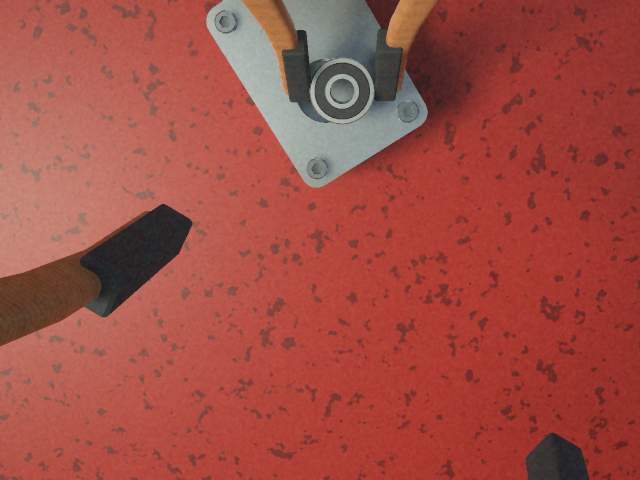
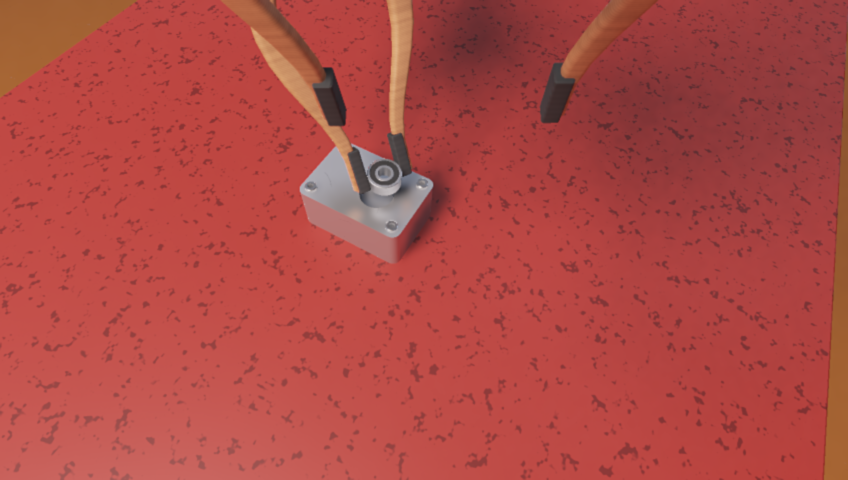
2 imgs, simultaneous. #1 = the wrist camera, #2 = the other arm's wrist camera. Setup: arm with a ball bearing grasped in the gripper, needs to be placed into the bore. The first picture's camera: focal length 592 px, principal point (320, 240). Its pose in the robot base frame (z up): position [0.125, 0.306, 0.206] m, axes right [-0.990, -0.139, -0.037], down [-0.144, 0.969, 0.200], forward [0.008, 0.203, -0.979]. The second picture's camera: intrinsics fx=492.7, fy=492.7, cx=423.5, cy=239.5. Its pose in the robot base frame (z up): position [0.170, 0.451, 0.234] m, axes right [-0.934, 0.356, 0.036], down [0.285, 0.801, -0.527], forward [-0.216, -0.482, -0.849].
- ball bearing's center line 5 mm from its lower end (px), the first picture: (342, 90)
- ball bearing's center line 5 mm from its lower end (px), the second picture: (384, 175)
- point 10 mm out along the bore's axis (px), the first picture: (325, 89)
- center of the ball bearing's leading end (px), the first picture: (342, 89)
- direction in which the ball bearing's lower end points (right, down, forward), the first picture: [0.04, -0.32, 0.95]
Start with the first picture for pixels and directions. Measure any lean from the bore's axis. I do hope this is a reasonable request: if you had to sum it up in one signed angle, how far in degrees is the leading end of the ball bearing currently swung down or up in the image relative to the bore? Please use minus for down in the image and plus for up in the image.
+7°
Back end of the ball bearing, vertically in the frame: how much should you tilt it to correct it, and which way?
7°, up
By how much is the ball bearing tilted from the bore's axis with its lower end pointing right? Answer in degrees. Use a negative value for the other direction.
0
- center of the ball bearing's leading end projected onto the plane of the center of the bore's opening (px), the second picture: (384, 190)
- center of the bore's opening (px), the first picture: (326, 91)
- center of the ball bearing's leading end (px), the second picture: (384, 180)
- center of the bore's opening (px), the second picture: (376, 193)
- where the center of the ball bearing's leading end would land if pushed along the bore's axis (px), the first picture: (342, 90)
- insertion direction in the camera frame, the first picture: [0.04, -0.20, 0.98]
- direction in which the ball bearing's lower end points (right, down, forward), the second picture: [-0.09, 0.43, 0.90]
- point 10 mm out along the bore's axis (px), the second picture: (375, 181)
